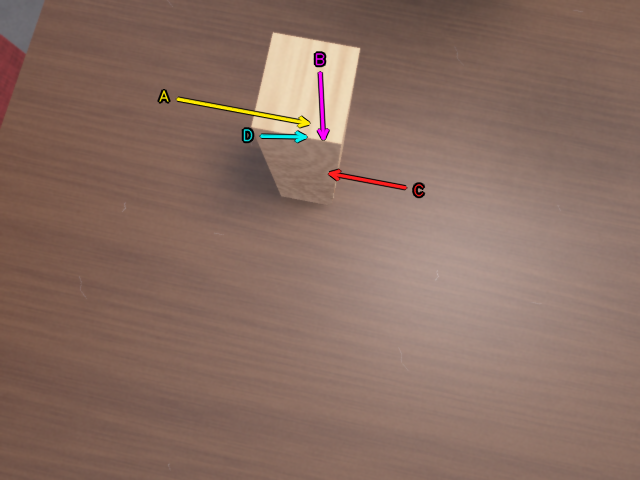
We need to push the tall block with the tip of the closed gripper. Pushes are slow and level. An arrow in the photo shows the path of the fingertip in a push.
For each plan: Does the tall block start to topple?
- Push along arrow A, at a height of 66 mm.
Yes.
